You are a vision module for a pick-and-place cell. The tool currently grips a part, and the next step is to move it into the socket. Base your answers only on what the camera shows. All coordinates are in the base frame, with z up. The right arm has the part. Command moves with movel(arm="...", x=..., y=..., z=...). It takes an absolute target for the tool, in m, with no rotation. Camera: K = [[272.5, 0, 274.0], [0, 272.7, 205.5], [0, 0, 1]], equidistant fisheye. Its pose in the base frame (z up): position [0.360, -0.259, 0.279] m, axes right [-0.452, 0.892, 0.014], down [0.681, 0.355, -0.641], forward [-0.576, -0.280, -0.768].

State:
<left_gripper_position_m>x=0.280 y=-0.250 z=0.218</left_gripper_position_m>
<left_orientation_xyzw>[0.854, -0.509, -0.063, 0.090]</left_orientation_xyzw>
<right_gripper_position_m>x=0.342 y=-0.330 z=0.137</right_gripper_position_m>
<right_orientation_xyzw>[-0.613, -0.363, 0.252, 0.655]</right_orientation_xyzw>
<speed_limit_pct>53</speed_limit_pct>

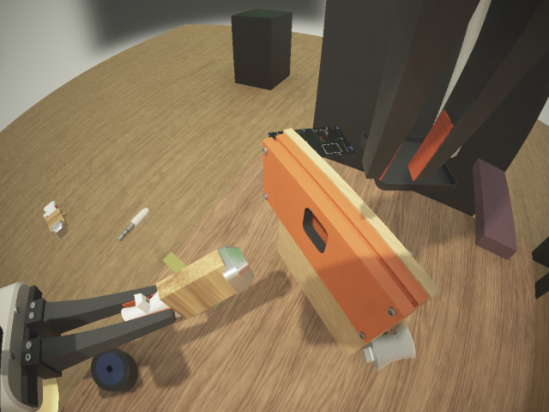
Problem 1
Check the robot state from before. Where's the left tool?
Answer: x=0.280 y=-0.250 z=0.218
